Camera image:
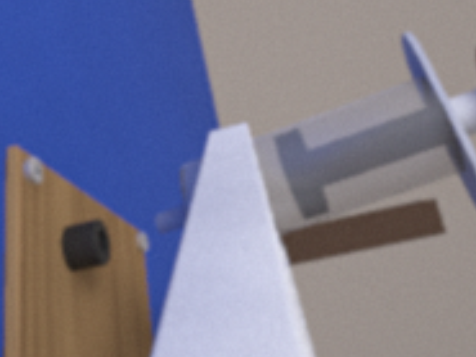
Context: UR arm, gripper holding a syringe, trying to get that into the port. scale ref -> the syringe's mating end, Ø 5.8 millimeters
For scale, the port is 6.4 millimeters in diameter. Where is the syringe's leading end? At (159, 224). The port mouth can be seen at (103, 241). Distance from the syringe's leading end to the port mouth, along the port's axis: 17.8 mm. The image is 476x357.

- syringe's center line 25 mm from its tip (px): (249, 192)
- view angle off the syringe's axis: 72°
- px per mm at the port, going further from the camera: 1.3
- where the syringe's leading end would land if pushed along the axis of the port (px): (93, 239)
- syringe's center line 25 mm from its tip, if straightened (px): (253, 203)

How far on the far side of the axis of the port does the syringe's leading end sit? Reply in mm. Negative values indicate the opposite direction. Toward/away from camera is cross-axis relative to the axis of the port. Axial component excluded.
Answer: -6.3

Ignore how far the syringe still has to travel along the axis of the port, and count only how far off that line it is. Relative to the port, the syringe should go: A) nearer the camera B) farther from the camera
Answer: B

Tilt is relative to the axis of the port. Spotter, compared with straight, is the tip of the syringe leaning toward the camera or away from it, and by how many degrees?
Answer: Away from the camera, 3°

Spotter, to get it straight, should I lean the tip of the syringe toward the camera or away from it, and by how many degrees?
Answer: Toward the camera, 3°

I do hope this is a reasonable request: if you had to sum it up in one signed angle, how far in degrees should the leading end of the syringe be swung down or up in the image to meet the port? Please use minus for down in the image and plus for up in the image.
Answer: +7°
